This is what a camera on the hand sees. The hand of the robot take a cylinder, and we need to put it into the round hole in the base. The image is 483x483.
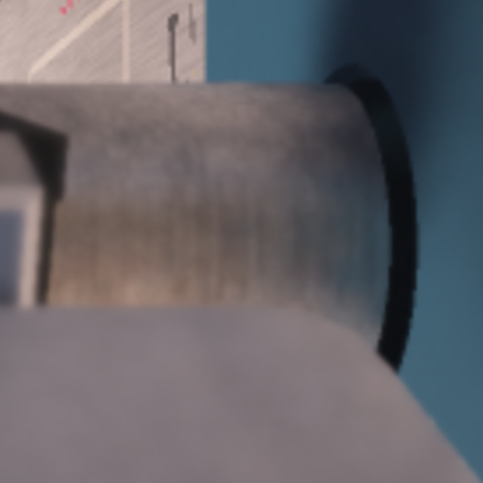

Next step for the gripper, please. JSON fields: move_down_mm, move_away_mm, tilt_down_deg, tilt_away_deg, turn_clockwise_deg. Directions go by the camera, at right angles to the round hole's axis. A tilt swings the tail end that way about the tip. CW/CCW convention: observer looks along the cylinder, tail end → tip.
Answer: {"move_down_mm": 0.0, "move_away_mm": -0.2, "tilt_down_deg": 0, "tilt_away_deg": 0, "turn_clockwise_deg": 0}
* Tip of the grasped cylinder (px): (329, 242)
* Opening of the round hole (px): (346, 242)
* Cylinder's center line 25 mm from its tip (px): (75, 240)
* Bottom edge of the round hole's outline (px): (346, 407)
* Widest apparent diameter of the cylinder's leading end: 319 px
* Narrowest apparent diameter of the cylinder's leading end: 109 px
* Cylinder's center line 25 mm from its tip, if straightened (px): (75, 240)
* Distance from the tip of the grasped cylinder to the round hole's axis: 0 mm
